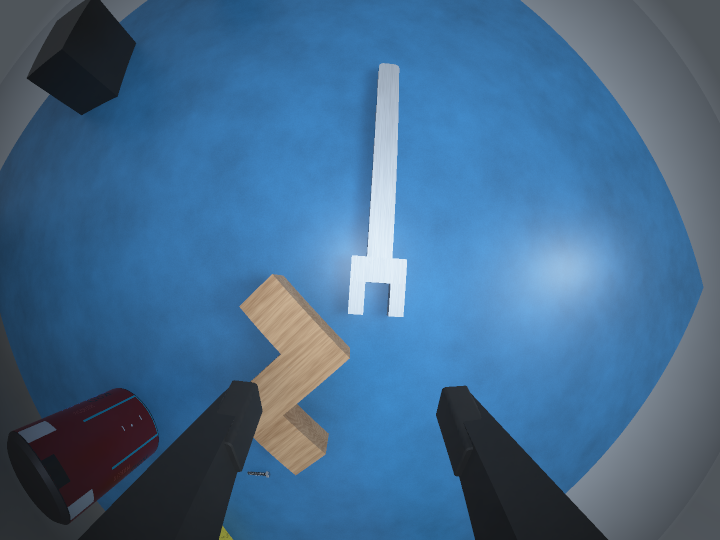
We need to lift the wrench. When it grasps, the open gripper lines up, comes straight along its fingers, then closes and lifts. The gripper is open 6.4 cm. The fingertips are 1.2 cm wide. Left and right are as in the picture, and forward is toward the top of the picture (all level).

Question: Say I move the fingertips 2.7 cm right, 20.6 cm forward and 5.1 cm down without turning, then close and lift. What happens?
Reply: The fingers miss it, and close on air.
